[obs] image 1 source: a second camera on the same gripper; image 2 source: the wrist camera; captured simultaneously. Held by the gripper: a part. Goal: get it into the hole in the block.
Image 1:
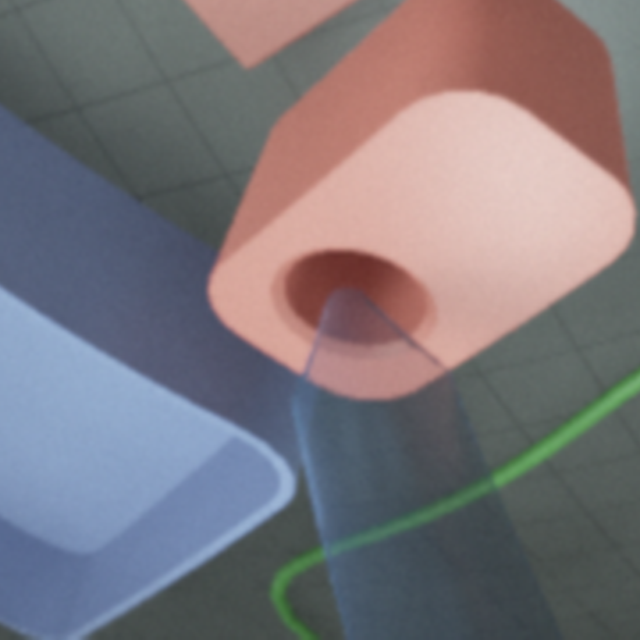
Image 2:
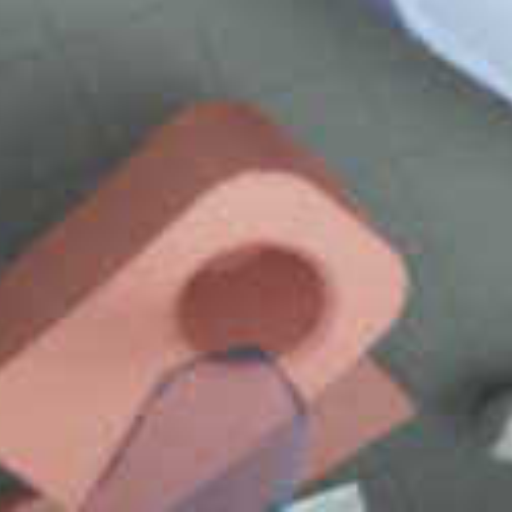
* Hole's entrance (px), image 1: (353, 307)
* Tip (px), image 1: (346, 300)
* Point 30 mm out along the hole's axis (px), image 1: (319, 461)
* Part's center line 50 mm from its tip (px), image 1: (437, 594)
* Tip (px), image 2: (253, 358)
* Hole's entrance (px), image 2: (253, 312)
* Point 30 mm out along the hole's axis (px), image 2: (292, 412)
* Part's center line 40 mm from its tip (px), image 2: (188, 505)
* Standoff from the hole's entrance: 4 mm
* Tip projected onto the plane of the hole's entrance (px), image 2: (249, 345)
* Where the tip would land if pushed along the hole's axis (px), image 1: (351, 280)
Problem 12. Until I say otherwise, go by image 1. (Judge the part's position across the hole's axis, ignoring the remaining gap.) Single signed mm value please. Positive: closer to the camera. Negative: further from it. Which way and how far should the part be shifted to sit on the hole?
-6
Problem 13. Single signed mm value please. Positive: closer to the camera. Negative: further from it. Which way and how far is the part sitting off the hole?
6
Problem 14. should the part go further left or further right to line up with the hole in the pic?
further right
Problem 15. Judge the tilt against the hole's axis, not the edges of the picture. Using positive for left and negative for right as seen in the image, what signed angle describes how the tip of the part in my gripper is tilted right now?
19.2°
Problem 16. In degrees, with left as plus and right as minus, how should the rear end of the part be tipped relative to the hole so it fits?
+19.2°
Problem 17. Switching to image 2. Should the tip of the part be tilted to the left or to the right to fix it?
The tip should be tilted to the left.
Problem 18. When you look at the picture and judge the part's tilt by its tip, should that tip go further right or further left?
The tip should go further left.
